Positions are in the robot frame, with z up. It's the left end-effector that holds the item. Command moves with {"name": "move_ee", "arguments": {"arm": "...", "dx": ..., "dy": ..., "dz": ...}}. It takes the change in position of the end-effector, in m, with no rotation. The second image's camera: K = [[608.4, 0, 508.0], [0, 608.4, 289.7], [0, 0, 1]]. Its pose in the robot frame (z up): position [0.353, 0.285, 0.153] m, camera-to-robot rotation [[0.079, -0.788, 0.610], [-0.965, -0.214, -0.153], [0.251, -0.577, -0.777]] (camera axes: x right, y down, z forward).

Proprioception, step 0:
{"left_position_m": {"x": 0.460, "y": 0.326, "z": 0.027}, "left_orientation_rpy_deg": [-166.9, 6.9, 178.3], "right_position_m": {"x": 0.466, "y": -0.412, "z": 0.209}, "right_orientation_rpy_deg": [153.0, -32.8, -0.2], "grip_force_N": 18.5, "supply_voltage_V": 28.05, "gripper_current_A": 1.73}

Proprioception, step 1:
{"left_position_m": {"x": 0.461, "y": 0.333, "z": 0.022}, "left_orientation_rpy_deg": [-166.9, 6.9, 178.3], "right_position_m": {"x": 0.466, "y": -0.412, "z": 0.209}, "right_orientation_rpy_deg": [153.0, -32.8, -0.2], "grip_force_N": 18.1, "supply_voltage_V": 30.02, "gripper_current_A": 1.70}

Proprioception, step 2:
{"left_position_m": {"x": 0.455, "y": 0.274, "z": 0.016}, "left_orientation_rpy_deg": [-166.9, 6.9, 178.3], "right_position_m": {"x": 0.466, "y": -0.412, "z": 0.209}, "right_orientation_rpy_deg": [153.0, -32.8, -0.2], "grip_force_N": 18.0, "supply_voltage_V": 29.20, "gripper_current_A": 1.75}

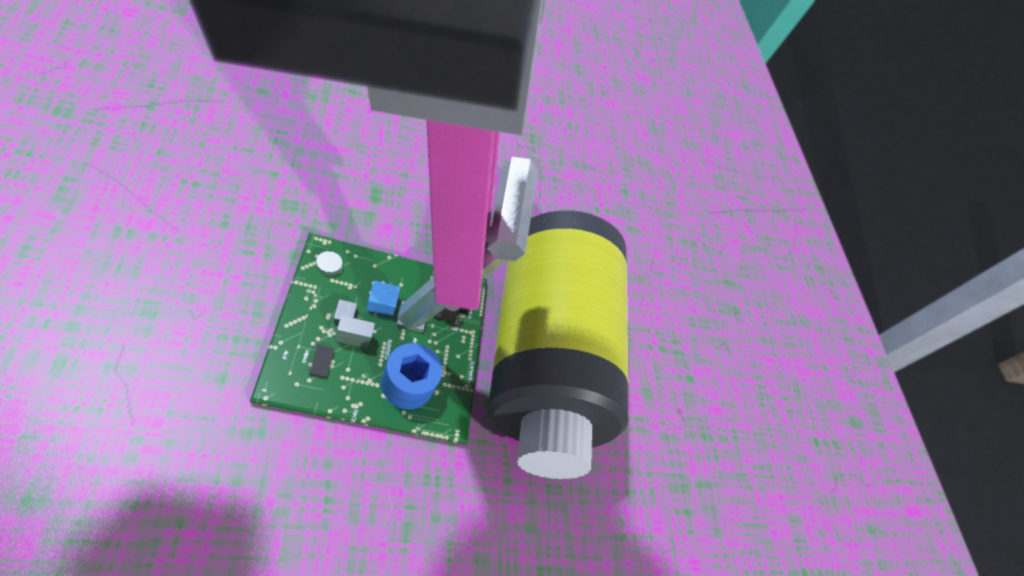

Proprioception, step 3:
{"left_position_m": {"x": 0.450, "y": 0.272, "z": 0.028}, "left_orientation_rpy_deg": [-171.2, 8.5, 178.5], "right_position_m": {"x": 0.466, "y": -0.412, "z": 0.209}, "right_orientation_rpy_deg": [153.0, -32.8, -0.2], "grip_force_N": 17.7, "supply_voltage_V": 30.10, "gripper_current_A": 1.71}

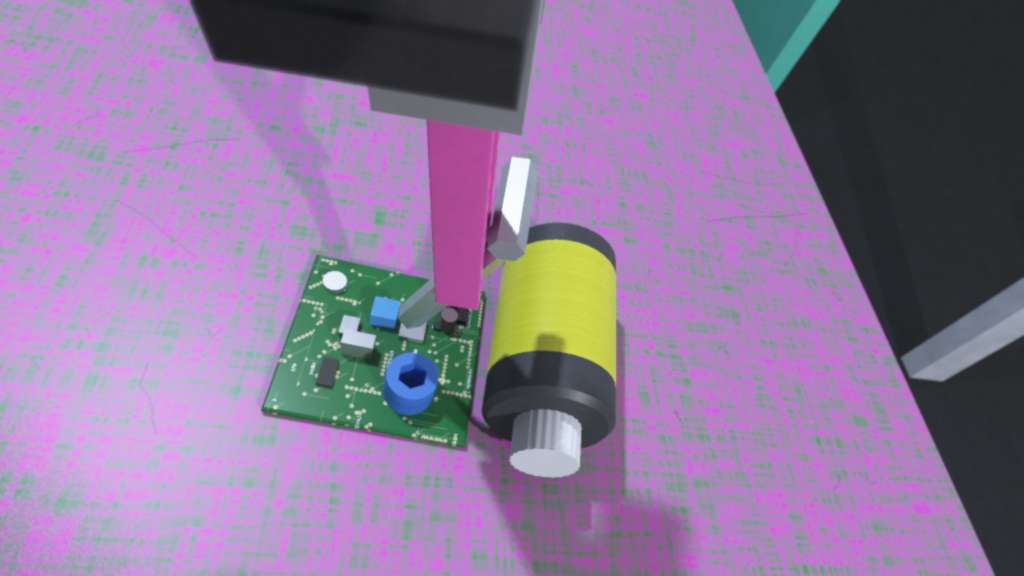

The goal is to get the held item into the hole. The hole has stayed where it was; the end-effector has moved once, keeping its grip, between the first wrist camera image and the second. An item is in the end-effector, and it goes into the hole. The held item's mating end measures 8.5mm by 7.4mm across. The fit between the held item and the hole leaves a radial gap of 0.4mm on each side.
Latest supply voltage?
30.10 V

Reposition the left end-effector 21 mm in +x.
{"name": "move_ee", "arguments": {"arm": "left", "dx": 0.021, "dy": 0.000, "dz": 0.000}}
